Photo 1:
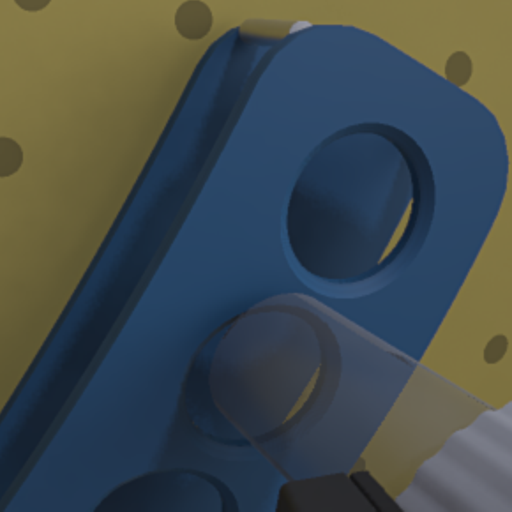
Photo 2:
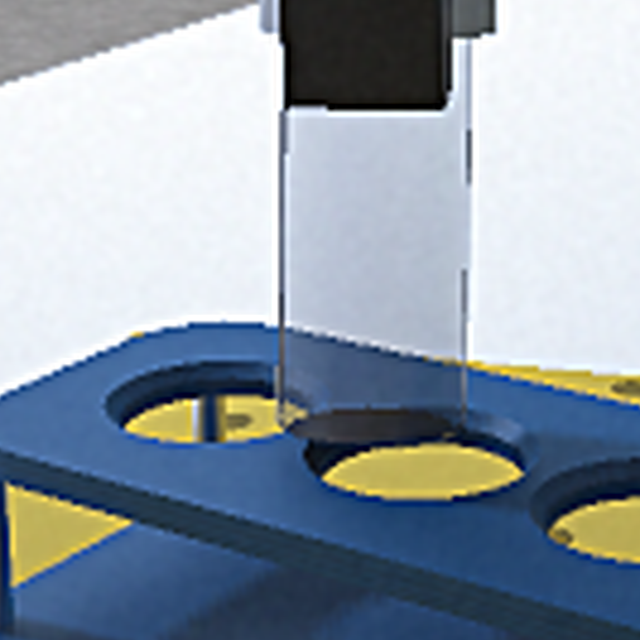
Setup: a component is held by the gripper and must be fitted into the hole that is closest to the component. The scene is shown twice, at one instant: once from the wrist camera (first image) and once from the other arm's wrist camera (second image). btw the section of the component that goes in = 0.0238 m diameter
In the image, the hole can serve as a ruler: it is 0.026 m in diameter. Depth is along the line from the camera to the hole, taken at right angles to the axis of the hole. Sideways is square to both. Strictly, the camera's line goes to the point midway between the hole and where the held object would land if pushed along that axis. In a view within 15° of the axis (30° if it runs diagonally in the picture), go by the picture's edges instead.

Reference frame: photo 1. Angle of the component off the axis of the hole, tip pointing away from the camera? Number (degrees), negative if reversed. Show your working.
If it were straight, the component would be seen about 34° from end-on
It's seen about 40° from end-on
Its rear end leans 40 - 34 = 6° away from the camera, so its tip points toward the camera
Answer: -6
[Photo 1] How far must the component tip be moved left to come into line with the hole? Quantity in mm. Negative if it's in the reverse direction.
+4.2
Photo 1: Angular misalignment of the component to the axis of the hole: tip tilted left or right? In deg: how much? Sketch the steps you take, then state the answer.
Tip at (272, 359)
30 mm back along its center line: (376, 442)
If it were straight, that would be at (351, 446)
The difference has a component of 22.5 px right
At about 7.66 px/mm, that's 22.5 / 7.66 = 2.9 mm
Its rear end leans asin(2.9 / 30) = 6° that way, so its tip points left
Answer: left, 6 degrees
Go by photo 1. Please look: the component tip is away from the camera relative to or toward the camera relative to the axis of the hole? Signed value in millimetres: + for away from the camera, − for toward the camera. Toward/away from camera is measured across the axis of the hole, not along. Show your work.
Photo 1: tip at (272, 359), hole at (261, 386)
Photo 2: tip at (372, 428), hole at (422, 450)
Let g be the gap along the axis, d the offset away from photo 1's camera, and s the offset to the right in photo 1
s ≈ 4.2 mm
In photo 1 it looks -2.5 mm out along the axis: 0.57 g + 0.82 d - 0.02 s = -2.5
In photo 2 it looks 2.9 mm out along the axis: 0.92 g + 0.21 d + 0.32 s = 2.9
Solving: g = 2.8 mm, d = -4.9 mm
Answer: -4.9
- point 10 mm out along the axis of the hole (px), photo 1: (283, 412)
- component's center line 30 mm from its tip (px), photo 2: (375, 193)
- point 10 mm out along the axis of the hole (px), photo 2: (421, 375)
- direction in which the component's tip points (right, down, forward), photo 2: [-0.02, 1.00, 0.09]
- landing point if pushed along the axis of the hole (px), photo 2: (372, 448)
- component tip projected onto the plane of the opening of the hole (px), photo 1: (266, 352)
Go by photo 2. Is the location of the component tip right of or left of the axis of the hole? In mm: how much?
left, 6.3 mm
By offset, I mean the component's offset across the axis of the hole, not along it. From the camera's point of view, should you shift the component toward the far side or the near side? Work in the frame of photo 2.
The near side
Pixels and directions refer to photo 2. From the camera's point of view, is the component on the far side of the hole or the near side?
The far side
